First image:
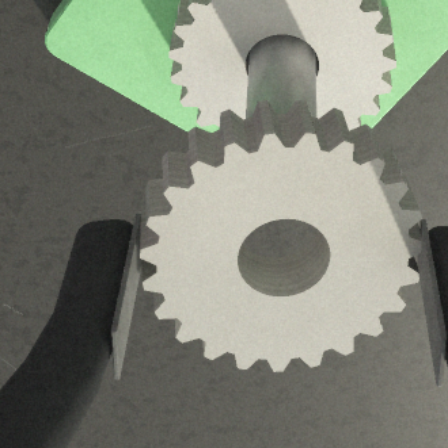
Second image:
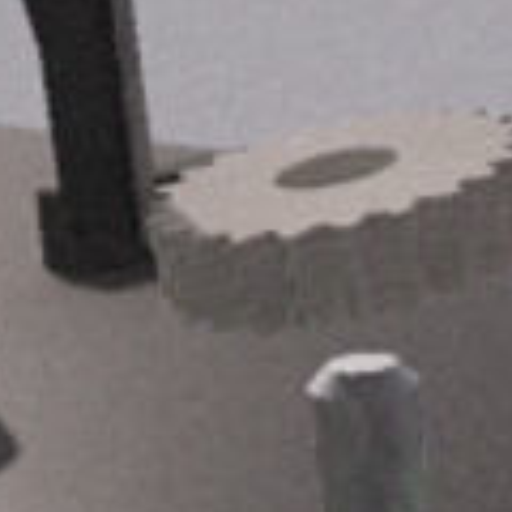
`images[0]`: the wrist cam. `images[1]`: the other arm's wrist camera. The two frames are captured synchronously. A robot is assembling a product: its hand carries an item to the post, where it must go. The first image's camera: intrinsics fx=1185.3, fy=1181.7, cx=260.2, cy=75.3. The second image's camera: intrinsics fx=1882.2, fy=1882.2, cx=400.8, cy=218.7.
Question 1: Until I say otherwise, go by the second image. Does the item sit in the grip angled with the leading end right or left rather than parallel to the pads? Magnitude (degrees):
7° right
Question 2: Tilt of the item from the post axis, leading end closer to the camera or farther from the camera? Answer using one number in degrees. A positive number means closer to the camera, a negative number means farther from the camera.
-7
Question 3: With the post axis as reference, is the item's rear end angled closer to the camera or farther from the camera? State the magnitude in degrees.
7° closer
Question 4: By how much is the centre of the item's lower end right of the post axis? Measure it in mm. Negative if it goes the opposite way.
0.3
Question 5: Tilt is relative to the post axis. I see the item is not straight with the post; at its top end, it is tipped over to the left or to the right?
It is tipped to the left.
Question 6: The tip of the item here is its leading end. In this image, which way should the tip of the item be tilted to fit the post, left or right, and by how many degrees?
Left, 7 degrees
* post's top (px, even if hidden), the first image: (280, 173)
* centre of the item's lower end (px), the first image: (276, 220)
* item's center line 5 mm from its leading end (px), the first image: (280, 241)
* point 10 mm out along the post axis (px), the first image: (279, 220)
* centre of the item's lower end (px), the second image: (356, 256)
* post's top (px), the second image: (361, 362)
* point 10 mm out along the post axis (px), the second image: (352, 258)
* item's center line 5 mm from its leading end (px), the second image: (344, 205)
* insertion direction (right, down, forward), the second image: [0.08, 0.98, 0.18]
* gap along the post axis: 10.1 mm
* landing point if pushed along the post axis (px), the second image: (365, 362)
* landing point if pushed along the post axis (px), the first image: (277, 172)
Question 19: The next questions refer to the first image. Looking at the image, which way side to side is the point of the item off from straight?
Left
